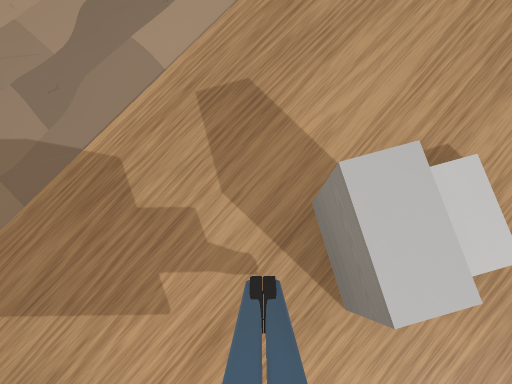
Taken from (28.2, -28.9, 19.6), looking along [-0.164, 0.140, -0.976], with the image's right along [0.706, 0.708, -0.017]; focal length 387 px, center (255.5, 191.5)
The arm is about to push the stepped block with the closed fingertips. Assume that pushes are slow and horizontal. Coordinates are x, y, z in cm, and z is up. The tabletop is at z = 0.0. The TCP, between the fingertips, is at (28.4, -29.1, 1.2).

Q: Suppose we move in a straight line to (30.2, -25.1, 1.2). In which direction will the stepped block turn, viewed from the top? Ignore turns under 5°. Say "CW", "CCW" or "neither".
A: neither

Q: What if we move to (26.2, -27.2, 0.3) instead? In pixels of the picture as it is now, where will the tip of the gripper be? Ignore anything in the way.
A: (259, 222)

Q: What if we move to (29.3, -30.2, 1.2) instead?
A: (260, 313)

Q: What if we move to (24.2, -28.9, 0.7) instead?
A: (205, 218)

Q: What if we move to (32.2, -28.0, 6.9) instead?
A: (375, 350)
